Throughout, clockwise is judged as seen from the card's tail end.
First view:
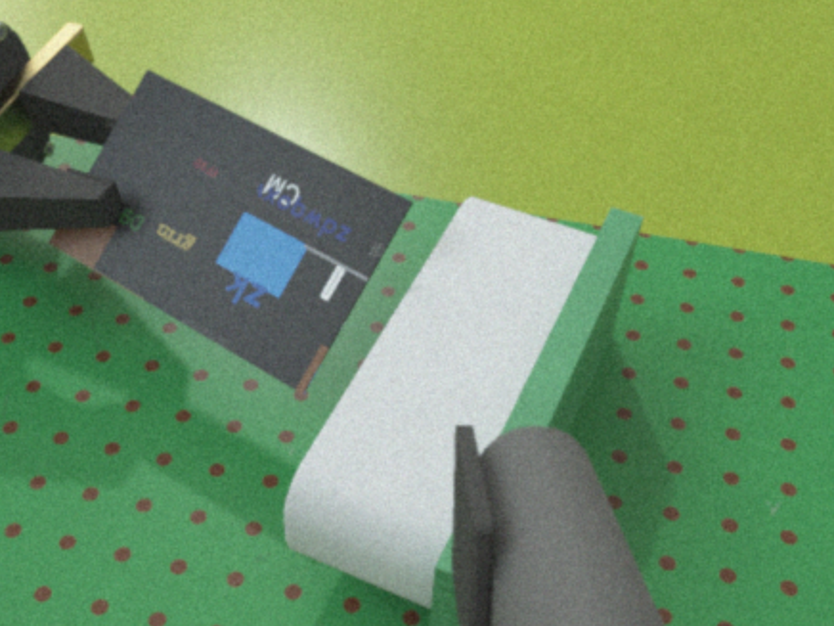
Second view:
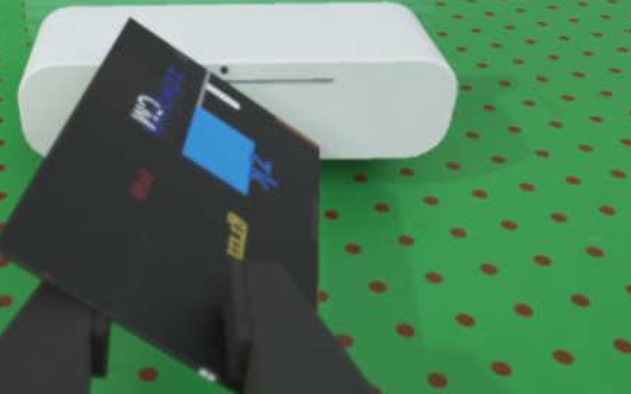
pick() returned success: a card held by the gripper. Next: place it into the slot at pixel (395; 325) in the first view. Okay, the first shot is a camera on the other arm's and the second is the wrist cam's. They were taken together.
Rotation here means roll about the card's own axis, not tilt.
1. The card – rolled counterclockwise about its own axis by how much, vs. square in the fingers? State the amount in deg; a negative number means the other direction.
-29.8

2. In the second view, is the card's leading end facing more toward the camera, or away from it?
away
